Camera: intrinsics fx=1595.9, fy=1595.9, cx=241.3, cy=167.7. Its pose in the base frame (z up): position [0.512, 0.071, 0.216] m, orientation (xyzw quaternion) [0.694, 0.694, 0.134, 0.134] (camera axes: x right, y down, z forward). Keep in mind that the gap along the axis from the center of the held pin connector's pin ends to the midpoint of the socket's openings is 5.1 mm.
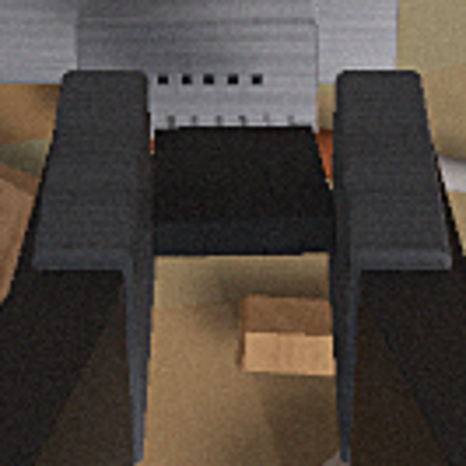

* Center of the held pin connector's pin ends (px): [230, 118]
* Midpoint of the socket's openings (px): [197, 80]
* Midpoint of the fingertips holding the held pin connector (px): [241, 173]
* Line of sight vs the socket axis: 19 degrees
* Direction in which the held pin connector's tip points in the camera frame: [-0.05, -0.34, 0.94]
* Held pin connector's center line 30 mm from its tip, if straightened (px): [228, 233]
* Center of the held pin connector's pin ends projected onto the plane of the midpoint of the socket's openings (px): [230, 102]

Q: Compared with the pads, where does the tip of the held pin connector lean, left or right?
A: Left

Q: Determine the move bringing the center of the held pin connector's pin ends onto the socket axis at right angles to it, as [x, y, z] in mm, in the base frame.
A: [-2.6, -3.6, 0.0]

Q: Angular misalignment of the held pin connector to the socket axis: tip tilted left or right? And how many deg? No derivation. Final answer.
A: Left, 3 degrees

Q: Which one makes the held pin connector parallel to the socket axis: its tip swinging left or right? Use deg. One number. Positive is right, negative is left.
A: 3

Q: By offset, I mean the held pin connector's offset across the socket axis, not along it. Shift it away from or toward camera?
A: Toward

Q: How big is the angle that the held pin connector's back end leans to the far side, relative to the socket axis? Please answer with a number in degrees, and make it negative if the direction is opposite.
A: -2

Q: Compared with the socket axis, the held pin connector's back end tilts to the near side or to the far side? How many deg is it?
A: Near side, 2 degrees

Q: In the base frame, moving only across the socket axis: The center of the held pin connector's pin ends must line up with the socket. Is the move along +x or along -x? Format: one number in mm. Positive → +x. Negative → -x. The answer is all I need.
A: -2.6
